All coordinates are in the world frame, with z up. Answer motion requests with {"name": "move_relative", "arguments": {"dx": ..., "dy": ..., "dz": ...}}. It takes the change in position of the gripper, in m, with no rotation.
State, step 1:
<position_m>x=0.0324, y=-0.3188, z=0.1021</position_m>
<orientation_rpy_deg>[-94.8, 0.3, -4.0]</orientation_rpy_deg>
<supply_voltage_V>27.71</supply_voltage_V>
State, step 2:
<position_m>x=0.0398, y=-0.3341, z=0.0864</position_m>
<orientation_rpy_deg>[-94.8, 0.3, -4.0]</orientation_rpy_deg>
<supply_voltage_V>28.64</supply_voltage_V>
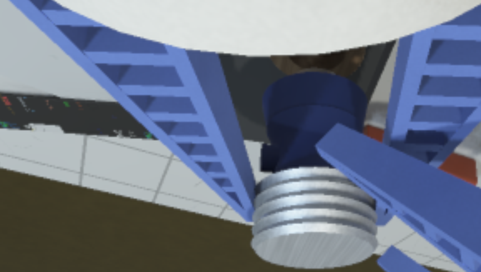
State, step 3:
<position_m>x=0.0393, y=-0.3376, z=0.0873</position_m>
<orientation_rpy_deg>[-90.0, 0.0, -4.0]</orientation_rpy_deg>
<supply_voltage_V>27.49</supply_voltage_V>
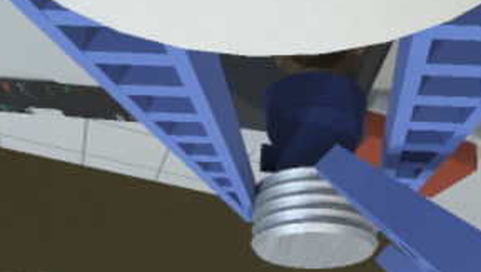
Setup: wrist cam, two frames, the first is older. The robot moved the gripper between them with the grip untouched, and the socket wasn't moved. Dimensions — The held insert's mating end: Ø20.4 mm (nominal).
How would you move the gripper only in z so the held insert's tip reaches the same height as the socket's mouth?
{"name": "move_relative", "arguments": {"dx": 0.0000, "dy": 0.0000, "dz": -0.0103}}

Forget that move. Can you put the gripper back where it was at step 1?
{"name": "move_relative", "arguments": {"dx": -0.0069, "dy": 0.0188, "dz": 0.0148}}

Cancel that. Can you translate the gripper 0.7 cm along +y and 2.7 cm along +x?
{"name": "move_relative", "arguments": {"dx": 0.0270, "dy": 0.0070, "dz": 0.0000}}
